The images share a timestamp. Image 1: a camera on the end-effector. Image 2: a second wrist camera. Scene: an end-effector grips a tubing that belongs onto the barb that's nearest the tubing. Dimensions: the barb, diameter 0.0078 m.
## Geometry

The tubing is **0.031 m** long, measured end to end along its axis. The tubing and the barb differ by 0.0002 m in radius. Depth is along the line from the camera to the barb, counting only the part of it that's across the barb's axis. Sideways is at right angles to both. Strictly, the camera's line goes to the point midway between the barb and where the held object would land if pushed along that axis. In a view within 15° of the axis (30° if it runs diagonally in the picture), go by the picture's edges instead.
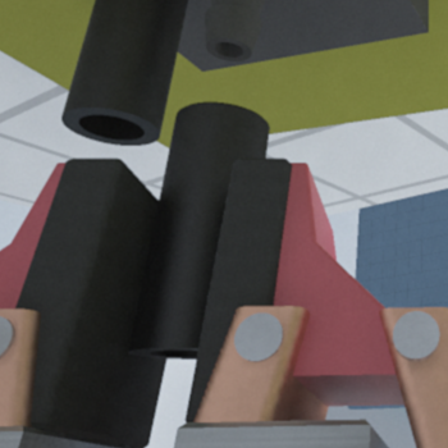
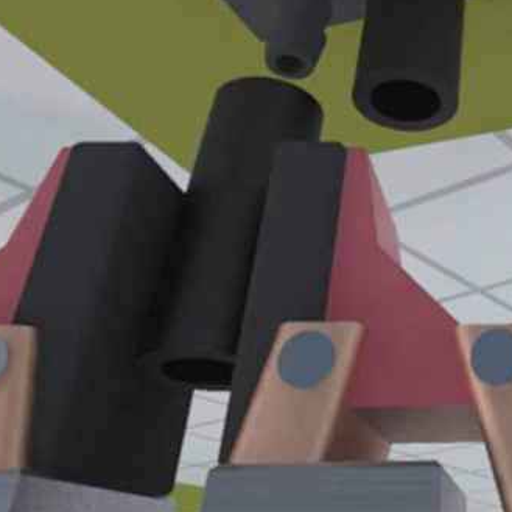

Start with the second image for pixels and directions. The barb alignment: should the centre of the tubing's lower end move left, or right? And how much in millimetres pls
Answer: 1.0 mm right
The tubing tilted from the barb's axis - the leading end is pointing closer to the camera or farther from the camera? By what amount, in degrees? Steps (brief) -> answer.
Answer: Leading end at [270, 107]
30 mm back along its center line: [207, 364]
If it were straight, that would be at [207, 364]
The difference has a component of 0.0 px closer to the camera
At about 3.35 px/mm, that's 0.0 / 3.35 = 0.0 mm
Its rear end leans asin(0.0 / 30) = 0° that way
Answer: 0°
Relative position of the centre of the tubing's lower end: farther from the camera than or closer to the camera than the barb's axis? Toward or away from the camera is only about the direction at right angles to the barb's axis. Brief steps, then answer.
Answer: The second image: leading end at [270, 107], barb at [289, 64]
The first image: leading end at [224, 121], barb at [228, 49]
Let g be the gap along the axis, d the offset away from the second image's camera, and s the offset to the right in the second image
s ≈ -1.0 mm
In the second image it looks 5.4 mm out along the axis: 0.79 g + 0.61 d = 5.4
In the first image it looks 9.9 mm out along the axis: 0.85 g - 0.52 d - 0.01 s = 9.9
Solving: g = 9.5 mm, d = -3.5 mm
Answer: closer
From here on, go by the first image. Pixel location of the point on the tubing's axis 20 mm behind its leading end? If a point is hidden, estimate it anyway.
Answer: [201, 264]
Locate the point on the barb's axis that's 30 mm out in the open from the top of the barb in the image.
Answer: [193, 261]
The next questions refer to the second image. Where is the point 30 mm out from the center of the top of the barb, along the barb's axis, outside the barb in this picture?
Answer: [237, 285]
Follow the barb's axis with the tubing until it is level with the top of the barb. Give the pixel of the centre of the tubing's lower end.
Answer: [285, 46]
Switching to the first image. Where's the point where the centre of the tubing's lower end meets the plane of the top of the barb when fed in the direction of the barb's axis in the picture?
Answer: [233, 63]
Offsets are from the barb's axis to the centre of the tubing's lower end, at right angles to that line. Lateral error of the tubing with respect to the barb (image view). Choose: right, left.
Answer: Right
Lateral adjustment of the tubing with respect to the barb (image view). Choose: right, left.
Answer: Left
